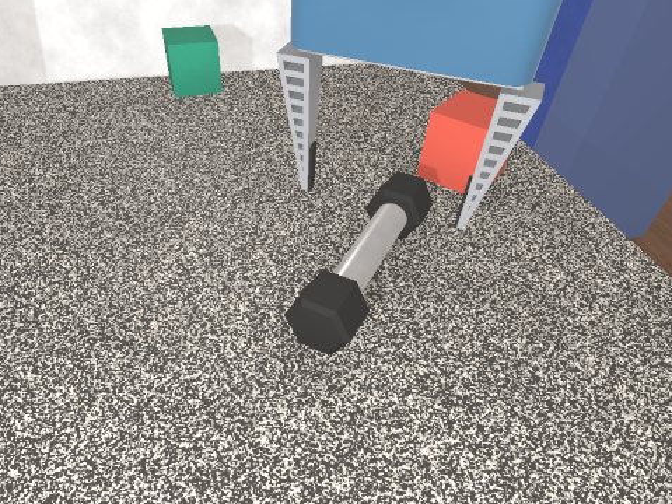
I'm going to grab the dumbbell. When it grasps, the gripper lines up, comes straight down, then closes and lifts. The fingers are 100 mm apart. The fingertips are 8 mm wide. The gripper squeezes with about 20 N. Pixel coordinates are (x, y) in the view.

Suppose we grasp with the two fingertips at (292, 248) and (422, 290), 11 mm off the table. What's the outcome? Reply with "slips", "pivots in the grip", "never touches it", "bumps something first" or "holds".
holds
